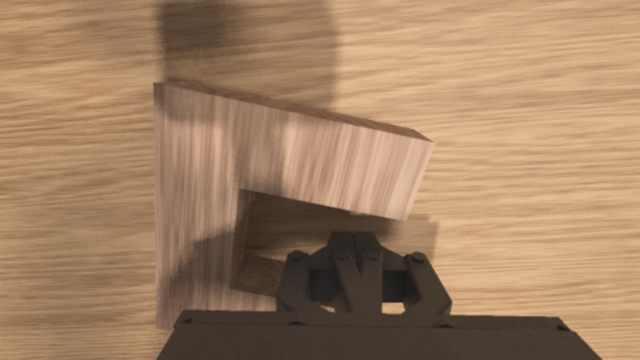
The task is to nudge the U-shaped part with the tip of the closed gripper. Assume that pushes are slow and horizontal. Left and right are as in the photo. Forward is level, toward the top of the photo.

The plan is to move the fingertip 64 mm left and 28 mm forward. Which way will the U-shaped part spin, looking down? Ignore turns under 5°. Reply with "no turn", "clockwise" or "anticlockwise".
anticlockwise

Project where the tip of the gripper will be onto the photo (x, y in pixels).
(188, 180)

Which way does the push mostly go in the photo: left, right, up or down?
left

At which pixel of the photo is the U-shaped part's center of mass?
(264, 230)

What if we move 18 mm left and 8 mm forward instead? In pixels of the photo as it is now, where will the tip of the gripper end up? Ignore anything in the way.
(308, 229)

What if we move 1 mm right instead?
(355, 246)

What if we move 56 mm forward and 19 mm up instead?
(365, 113)

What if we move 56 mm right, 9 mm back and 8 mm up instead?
(495, 279)

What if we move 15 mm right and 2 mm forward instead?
(389, 242)

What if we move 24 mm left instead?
(292, 245)
